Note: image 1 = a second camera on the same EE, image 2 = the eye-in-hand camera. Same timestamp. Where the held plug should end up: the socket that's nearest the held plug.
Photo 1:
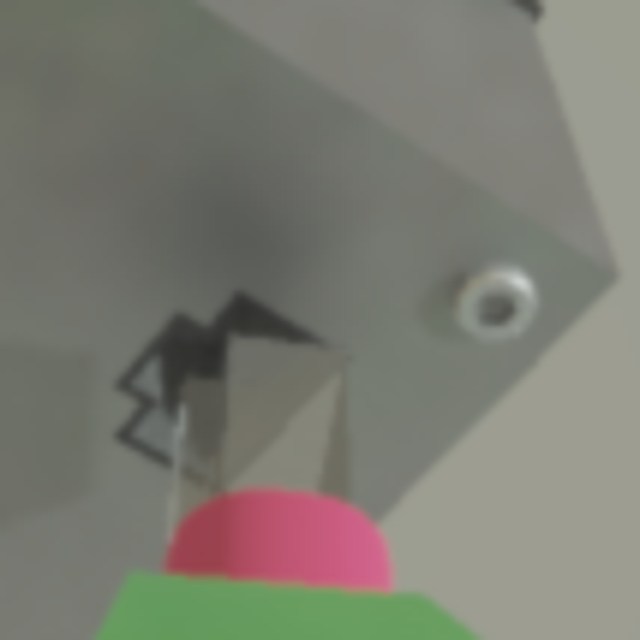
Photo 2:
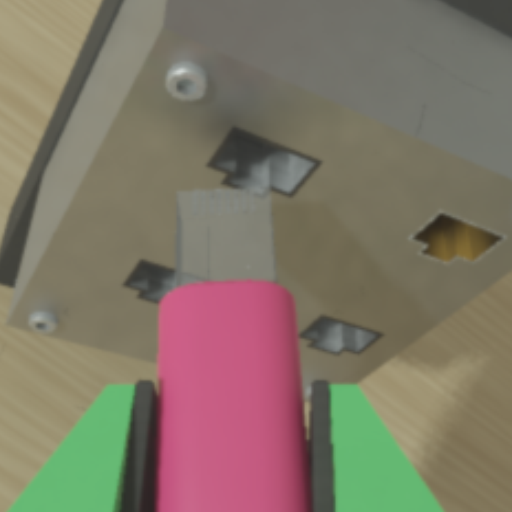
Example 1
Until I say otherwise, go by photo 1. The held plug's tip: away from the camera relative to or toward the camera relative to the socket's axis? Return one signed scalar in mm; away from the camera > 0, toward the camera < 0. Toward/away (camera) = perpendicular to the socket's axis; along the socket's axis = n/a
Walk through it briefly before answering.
Photo 1: tip at (274, 417), socket at (229, 397)
Photo 2: tip at (224, 204), socket at (264, 163)
Let g be the gap along the axis, d the offset away from photo 1's camera, and s the offset to the right in photo 1
s ≈ 2.6 mm
In photo 1 it looks 1.3 mm out along the axis: 0.58 g + 0.82 d - 0.01 s = 1.3
In photo 2 it looks 5.2 mm out along the axis: 0.72 g - 0.15 d - 0.67 s = 5.2
Solving: g = 8.7 mm, d = -4.5 mm
Answer: -4.5

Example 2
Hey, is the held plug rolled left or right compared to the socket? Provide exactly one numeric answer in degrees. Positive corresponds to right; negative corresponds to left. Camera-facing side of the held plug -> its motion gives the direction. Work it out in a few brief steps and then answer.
Across its tip, its midline runs from (199, 409) to (349, 426)
Matched to the socket, that would run from (213, 381) to (333, 452)
So it's rolled about 29° left
Answer: -29

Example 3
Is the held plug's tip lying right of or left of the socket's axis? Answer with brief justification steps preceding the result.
Tip at (274, 417), socket at (229, 397)
Gap along the axis ≈ 8.7 mm
Pushed straight in, it lands at (267, 335)
Its miss has a component of 41.9 px right
Scale that way ≈ 16.08 px/mm
Offset = 41.9 / 16.08 = 2.6 mm
Answer: right

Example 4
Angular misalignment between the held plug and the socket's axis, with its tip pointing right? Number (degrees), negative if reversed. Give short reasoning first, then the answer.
Tip at (274, 417)
10 mm back along its center line: (272, 531)
If it were straight, that would be at (283, 523)
The difference has a component of 12.1 px left
At about 18.34 px/mm, that's 12.1 / 18.34 = 0.7 mm
Its rear end leans asin(0.7 / 10) = 4° that way, so its tip points right
Answer: 4
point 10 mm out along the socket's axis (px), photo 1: (235, 493)
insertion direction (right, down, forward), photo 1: [0.01, -0.61, 0.79]
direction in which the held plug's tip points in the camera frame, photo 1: [0.07, -0.66, 0.75]
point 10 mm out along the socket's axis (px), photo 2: (263, 220)
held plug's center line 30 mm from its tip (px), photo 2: (231, 426)
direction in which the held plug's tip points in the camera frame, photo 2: [-0.06, -0.83, 0.56]
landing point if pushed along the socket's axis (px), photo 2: (227, 155)

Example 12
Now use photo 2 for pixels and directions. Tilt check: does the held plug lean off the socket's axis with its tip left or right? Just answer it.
left

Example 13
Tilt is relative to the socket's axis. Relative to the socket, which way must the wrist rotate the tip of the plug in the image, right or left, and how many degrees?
Right, 4 degrees

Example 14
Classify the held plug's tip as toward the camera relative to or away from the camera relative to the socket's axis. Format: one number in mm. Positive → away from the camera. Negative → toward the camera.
-1.4

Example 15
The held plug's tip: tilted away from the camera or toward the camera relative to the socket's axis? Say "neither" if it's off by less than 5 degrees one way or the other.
neither

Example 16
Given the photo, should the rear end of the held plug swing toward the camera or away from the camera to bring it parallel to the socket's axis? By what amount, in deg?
toward, 3 degrees
